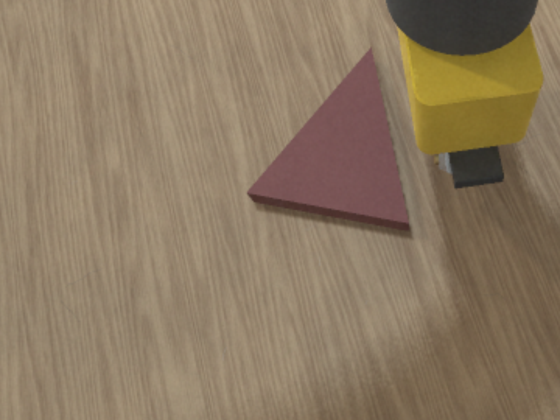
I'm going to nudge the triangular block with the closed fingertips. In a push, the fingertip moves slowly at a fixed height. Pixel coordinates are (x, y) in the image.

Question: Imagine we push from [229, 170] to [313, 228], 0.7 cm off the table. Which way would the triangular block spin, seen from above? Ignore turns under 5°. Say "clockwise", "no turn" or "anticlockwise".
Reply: anticlockwise
